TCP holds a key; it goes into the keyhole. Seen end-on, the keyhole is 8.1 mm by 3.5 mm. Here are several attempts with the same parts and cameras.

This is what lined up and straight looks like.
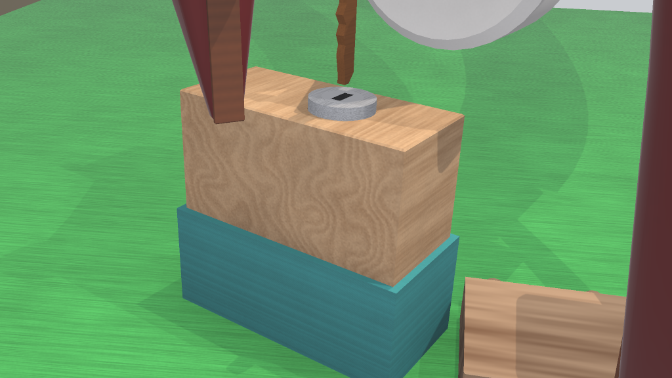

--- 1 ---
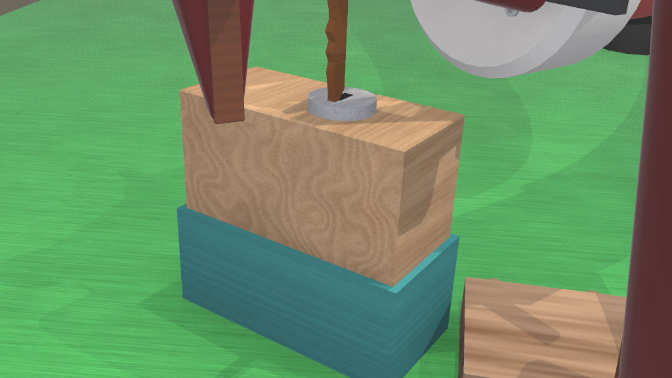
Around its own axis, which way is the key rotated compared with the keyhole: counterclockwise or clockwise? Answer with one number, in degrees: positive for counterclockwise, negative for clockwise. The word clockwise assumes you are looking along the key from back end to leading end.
-2

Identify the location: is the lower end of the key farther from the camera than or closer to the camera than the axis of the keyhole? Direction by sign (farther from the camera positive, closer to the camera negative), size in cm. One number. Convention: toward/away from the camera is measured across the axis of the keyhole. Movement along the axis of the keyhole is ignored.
-0.44

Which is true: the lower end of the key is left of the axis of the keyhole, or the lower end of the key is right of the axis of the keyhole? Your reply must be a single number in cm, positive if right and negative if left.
-0.28
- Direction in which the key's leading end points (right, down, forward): [-0.04, 0.90, 0.42]
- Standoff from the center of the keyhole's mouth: 0.02 cm

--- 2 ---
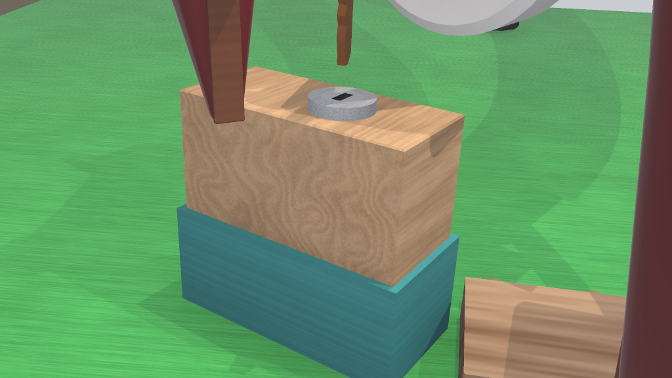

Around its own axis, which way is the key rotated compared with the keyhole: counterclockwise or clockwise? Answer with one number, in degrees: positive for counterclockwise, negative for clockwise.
+13

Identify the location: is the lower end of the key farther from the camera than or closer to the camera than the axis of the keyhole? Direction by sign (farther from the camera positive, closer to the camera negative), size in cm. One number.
+0.19

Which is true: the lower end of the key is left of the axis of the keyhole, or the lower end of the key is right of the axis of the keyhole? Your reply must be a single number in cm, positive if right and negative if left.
-0.05
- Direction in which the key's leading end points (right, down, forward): [-0.04, 0.90, 0.42]
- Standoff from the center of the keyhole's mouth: 0.97 cm

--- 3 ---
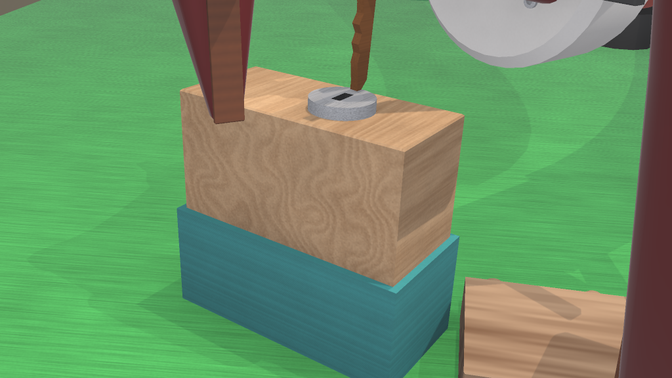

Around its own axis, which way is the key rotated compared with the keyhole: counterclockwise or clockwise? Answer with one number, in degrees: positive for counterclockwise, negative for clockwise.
-5

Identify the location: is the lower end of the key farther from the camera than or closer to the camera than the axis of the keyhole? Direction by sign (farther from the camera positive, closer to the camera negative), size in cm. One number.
+0.64

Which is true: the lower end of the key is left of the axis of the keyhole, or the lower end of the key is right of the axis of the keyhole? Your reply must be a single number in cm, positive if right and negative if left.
+0.40
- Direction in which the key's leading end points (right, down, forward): [-0.09, 0.89, 0.45]
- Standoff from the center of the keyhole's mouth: 0.06 cm

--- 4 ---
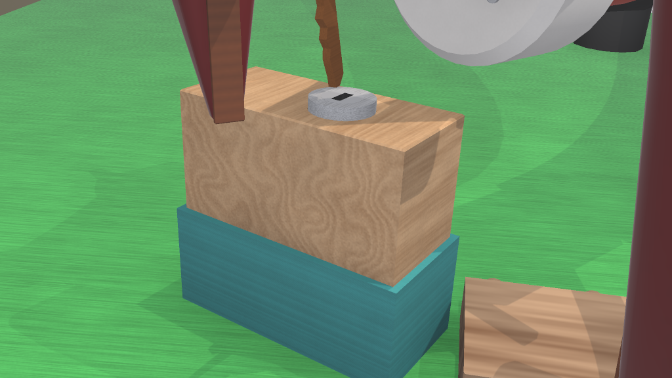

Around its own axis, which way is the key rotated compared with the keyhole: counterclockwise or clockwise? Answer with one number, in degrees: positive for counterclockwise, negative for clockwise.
0

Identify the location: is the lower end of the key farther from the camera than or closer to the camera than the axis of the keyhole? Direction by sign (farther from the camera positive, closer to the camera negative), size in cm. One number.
-0.45

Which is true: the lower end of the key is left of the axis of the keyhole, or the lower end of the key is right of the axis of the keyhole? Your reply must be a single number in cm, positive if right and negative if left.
-0.26
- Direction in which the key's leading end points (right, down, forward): [0.11, 0.88, 0.47]
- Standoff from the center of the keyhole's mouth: 0.47 cm

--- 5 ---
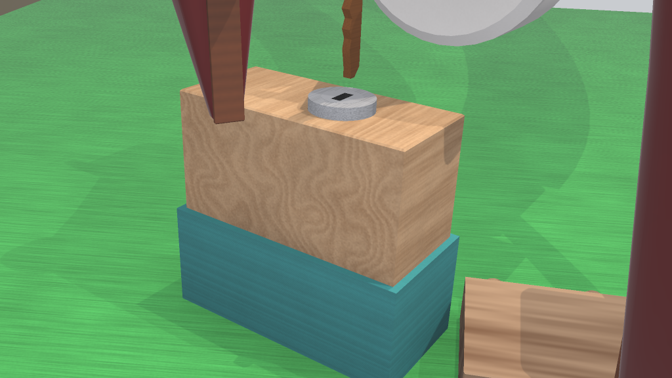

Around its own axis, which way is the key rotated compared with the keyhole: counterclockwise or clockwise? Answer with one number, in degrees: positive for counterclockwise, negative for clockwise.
0

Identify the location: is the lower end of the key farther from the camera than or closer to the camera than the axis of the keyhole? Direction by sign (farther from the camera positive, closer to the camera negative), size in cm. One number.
+0.30

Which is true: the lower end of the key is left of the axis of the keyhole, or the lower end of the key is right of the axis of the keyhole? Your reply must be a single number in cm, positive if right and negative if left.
+0.17
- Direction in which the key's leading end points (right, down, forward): [-0.04, 0.90, 0.42]
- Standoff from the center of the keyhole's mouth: 0.55 cm
